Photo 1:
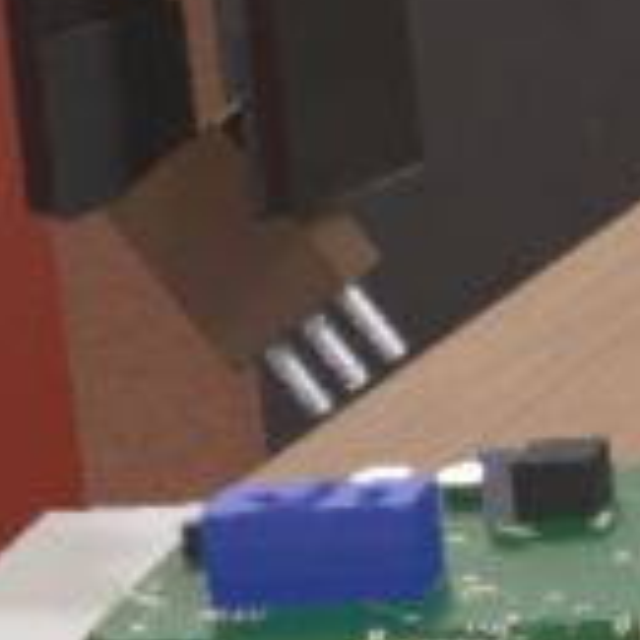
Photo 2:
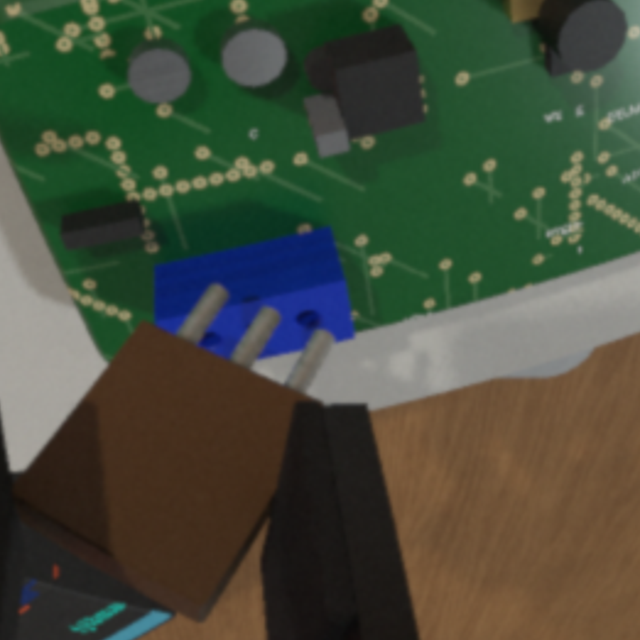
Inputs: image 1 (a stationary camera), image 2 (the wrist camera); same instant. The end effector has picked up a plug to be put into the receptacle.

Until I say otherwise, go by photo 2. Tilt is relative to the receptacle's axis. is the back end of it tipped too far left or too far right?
left
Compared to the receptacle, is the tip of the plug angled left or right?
Right.
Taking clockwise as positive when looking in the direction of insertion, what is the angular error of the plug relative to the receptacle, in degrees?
16°
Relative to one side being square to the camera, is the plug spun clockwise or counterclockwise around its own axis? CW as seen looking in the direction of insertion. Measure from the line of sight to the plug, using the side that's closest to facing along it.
Counterclockwise
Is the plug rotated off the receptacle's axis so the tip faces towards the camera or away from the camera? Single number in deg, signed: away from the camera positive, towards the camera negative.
-4
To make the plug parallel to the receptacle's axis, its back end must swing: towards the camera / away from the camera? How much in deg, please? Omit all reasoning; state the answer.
Towards, 4°
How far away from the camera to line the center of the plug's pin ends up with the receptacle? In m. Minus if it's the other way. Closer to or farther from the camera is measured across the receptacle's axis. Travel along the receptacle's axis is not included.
+0.0096
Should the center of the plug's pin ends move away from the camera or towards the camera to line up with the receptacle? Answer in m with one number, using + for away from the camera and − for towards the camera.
+0.0096
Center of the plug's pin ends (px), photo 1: (361, 383)
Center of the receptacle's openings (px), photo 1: (317, 495)
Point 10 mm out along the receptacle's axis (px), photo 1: (303, 382)
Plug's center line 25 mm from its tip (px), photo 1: (182, 160)
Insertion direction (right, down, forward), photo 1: [0.12, 0.99, 0.07]
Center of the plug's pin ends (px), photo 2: (270, 314)
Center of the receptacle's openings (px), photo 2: (258, 331)
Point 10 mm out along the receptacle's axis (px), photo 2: (268, 408)
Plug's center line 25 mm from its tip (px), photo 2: (111, 552)
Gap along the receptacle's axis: 0.0072 m
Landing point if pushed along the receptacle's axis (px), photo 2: (262, 260)
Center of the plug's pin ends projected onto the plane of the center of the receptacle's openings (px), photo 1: (370, 463)
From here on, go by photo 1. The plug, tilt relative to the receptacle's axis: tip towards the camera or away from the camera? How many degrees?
Towards, 10°
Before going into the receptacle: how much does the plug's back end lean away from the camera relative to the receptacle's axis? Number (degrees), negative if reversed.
+10
